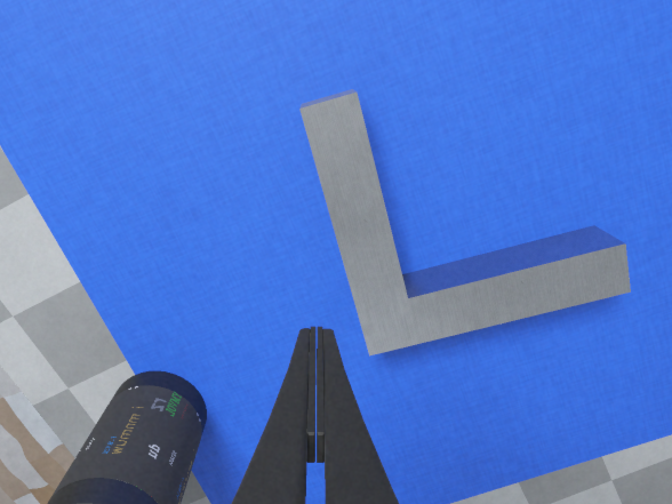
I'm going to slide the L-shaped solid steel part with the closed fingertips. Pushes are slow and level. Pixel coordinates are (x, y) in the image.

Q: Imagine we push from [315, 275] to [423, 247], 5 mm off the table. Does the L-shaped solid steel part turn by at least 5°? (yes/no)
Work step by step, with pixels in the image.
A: In the image, it goes mostly right.
The center of mass is at [429, 252]. Projected to the push's height, it's at [425, 245].
The push's line passes through the center of mass.
Pushing right, through the center of mass, slides it with almost no turn.
Answer: no
